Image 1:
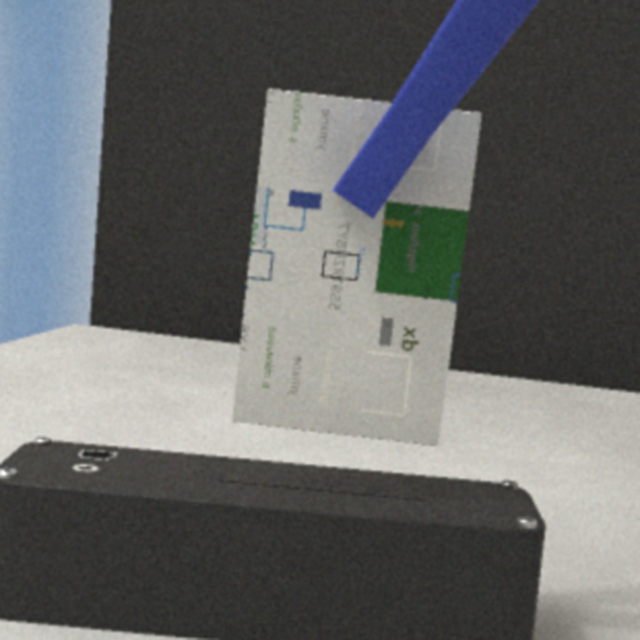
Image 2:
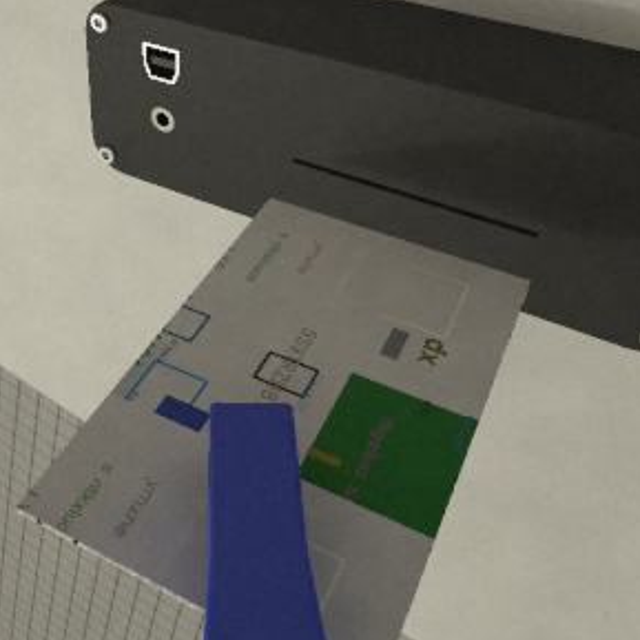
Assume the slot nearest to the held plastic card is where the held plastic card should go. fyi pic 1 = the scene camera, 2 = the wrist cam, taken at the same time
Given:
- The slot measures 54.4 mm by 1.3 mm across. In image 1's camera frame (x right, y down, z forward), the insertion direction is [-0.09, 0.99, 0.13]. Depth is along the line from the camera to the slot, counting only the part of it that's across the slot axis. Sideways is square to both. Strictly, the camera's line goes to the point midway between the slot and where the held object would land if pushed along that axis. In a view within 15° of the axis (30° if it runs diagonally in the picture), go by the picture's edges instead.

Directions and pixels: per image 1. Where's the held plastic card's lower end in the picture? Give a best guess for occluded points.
(334, 433)
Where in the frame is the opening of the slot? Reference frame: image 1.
(320, 490)
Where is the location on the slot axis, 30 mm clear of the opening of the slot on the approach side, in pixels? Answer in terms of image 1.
(330, 378)
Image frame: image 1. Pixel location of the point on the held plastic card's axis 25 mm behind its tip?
(346, 339)
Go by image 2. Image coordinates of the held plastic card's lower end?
(392, 238)
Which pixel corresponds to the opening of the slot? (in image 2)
(407, 195)
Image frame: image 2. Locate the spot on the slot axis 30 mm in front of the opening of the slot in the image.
(353, 275)
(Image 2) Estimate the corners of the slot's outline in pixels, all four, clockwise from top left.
(296, 158), (533, 231), (532, 236), (296, 163)
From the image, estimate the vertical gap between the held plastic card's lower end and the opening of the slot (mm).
15
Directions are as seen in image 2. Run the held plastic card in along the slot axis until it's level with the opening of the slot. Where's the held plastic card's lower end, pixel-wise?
(418, 198)
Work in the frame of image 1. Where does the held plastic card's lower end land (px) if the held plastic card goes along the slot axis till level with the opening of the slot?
(329, 491)
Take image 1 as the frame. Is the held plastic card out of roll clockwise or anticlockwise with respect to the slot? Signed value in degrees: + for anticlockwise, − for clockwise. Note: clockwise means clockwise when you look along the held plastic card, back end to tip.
0
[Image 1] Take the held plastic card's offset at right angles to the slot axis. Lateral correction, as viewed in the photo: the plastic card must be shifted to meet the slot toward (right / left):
Left
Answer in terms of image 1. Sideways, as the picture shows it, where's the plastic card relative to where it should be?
Too far right
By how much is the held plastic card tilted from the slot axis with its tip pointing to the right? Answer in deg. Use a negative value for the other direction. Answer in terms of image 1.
-1
